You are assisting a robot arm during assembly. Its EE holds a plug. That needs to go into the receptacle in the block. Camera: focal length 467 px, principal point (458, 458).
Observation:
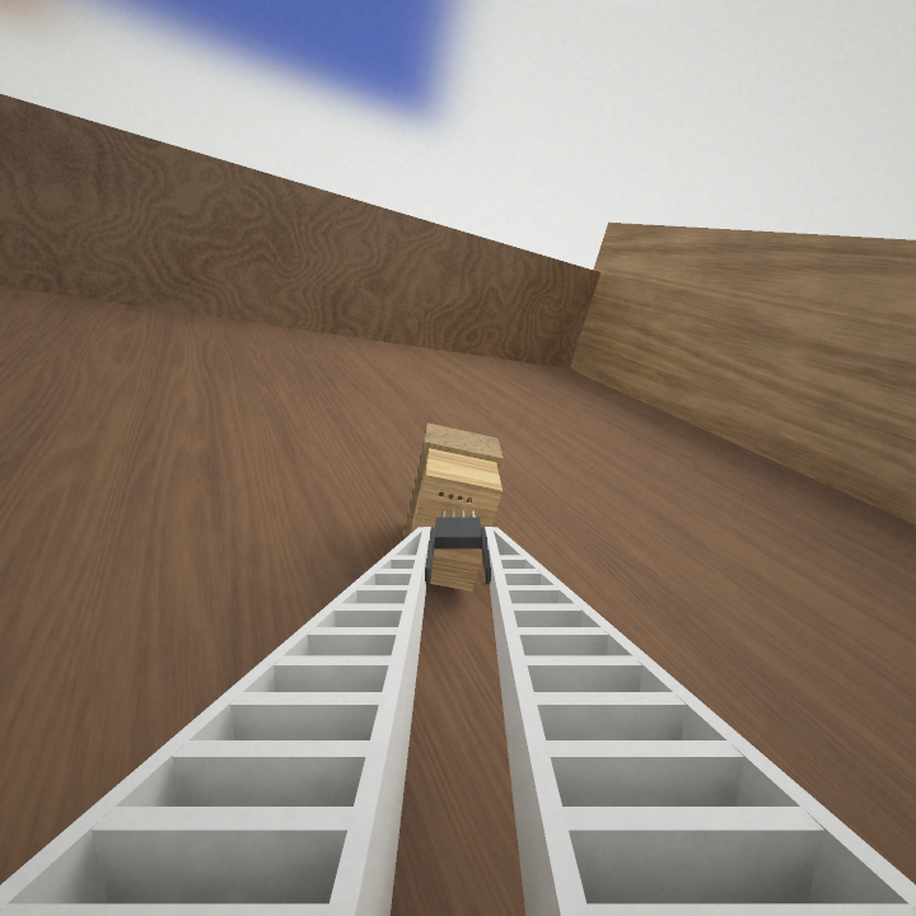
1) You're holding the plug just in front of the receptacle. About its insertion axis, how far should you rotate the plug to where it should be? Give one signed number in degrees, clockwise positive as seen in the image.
+13°
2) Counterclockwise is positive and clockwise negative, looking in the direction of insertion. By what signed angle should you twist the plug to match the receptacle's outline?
-13°
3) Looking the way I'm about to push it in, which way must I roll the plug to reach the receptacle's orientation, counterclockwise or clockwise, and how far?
Clockwise, 13°.
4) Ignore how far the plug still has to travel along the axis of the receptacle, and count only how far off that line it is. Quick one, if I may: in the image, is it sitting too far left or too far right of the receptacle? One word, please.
right
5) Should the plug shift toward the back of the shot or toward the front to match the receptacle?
Toward the front
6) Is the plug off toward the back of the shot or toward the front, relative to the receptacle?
Toward the back
